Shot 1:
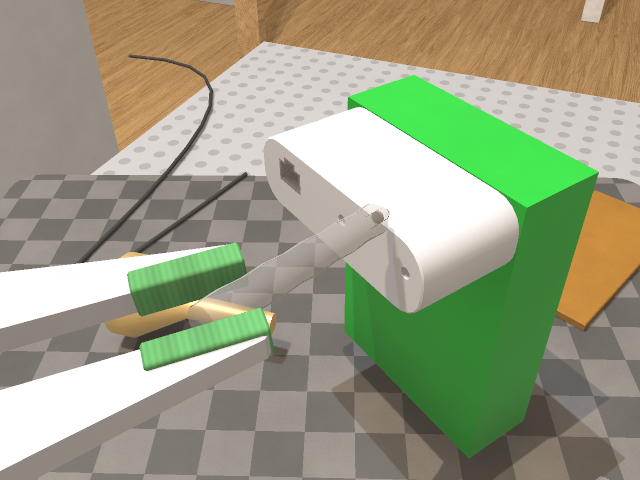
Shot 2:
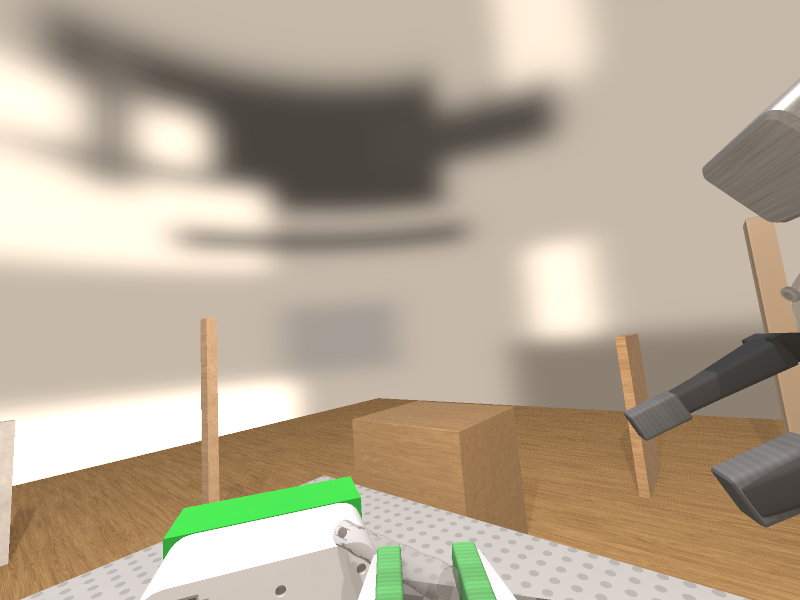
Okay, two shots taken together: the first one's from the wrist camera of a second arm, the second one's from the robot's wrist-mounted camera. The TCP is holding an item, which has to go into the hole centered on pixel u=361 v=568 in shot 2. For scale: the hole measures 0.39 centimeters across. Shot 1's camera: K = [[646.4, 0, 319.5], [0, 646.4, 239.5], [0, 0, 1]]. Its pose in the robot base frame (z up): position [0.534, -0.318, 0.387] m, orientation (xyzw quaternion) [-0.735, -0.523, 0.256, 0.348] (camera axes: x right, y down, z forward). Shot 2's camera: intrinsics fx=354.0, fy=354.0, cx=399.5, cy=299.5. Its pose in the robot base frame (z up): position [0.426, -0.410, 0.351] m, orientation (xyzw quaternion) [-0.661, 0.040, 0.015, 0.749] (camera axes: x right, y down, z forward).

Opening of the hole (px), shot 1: (405, 273)
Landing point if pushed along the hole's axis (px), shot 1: (389, 210)
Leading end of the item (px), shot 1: (385, 212)
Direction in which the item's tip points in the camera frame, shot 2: [-0.54, 0.31, 0.78]
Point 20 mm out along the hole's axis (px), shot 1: (350, 300)
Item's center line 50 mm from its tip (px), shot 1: (266, 284)
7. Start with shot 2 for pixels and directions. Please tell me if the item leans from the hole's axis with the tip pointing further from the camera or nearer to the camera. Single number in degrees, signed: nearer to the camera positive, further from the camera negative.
-5
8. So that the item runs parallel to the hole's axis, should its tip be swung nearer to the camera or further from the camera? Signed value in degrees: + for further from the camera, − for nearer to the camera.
-5
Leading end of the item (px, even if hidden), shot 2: (338, 530)
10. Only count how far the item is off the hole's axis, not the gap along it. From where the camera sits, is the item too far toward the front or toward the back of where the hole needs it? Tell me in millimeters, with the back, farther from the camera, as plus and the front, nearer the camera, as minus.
-19.1 mm
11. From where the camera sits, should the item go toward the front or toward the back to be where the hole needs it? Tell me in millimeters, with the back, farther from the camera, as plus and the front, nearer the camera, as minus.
+19.1 mm
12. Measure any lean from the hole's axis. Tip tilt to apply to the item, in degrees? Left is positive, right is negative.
-19°
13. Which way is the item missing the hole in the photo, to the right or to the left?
It's missing it to the left.
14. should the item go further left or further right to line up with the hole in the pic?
further right
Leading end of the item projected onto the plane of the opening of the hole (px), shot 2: (337, 528)
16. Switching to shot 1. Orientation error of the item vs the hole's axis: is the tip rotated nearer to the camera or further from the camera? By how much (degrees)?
Further, 19 deg
